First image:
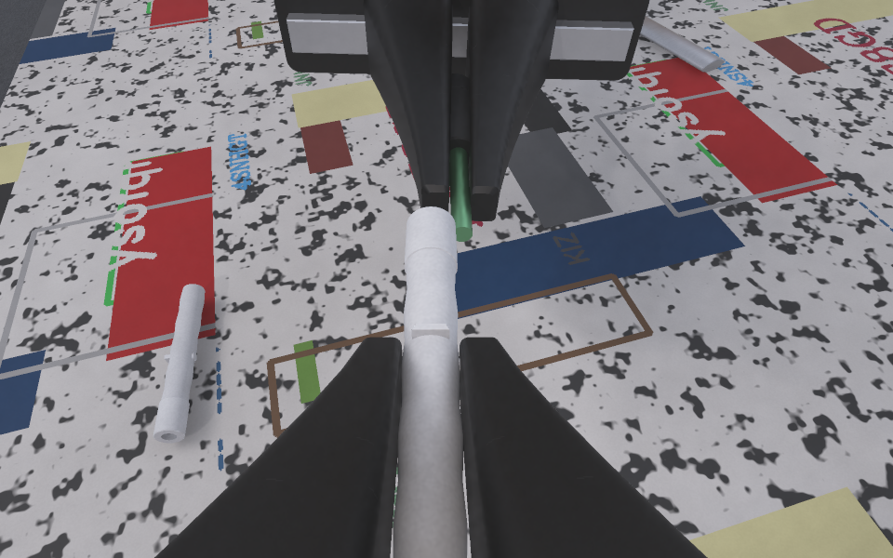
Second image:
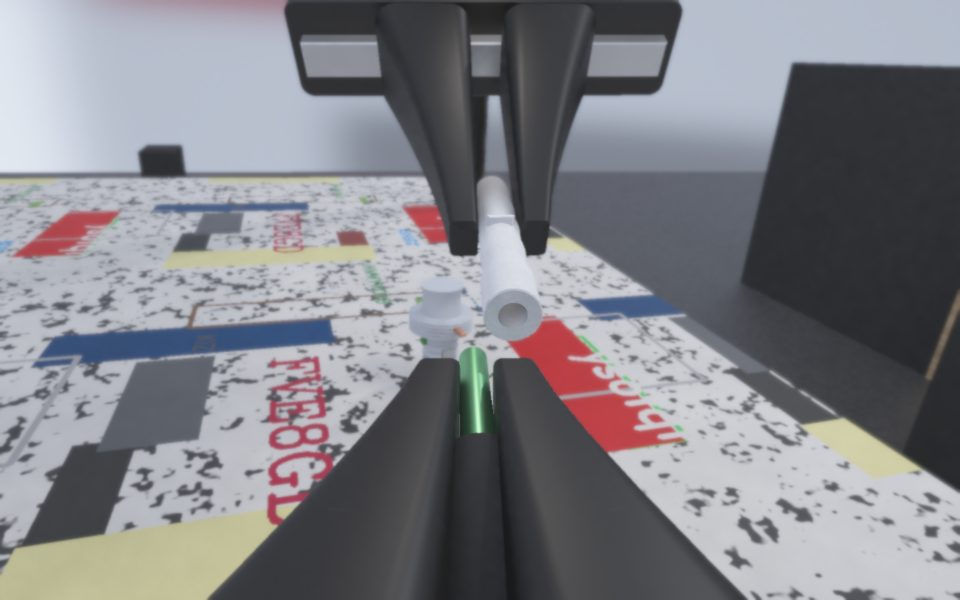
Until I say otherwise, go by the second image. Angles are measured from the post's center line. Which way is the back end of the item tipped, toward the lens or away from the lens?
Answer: Toward the lens

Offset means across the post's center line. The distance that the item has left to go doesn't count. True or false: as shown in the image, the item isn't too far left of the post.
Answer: True

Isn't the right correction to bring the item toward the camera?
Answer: No
